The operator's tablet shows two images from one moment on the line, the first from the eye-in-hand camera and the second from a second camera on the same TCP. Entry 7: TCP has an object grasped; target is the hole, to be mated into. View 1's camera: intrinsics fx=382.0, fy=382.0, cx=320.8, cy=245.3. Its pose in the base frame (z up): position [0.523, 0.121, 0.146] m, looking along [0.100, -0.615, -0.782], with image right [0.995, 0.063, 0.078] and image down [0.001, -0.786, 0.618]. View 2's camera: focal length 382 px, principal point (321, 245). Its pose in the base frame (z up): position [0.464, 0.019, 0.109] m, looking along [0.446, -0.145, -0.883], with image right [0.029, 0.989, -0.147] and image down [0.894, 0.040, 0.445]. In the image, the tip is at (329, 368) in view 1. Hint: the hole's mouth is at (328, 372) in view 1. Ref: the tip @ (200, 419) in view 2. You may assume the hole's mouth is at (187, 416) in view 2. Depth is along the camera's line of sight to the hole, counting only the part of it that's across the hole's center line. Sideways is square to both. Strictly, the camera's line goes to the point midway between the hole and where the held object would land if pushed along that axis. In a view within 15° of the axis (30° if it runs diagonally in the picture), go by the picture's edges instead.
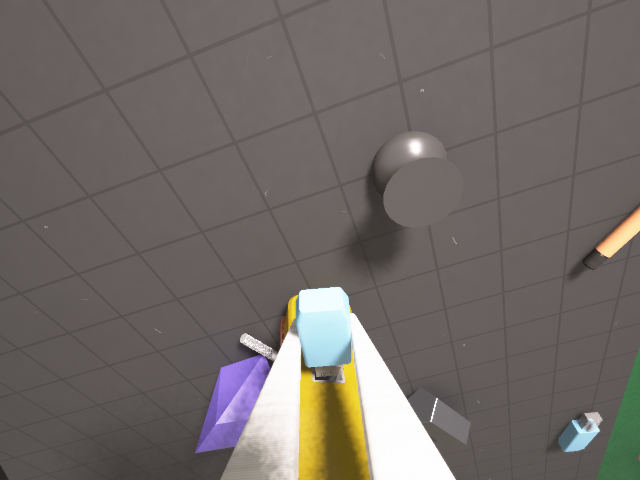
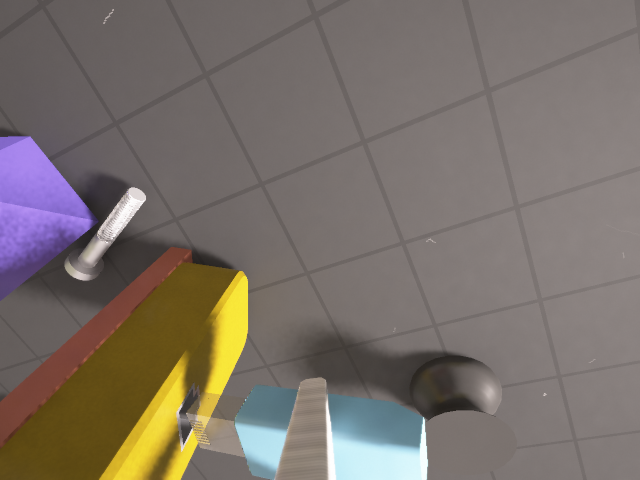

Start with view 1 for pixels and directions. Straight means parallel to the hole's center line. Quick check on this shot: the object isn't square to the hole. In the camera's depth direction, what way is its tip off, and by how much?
Away from the camera, 14°

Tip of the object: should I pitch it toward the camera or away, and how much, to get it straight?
Toward, 14°

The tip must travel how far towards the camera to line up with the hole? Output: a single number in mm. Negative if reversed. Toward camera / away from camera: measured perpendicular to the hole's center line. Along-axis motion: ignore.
-0.1

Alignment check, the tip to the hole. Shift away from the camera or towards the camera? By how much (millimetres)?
away, 0.1 mm
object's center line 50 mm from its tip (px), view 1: (321, 305)
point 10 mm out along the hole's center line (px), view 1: (332, 359)
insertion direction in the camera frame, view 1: [-0.18, 0.78, 0.60]
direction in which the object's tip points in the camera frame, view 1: [0.07, 0.66, 0.74]
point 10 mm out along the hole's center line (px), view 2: (226, 424)
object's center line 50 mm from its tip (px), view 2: (405, 455)
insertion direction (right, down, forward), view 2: [-0.99, -0.14, 0.09]
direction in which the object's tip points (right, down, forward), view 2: [-0.94, 0.01, 0.35]
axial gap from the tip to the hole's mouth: 3.3 mm
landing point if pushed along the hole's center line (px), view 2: (187, 417)
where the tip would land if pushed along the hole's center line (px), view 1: (328, 373)

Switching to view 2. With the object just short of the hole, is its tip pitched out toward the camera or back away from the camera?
Back away from the camera

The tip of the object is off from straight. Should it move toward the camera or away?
toward

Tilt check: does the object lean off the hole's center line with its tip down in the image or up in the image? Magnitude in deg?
down, 1°
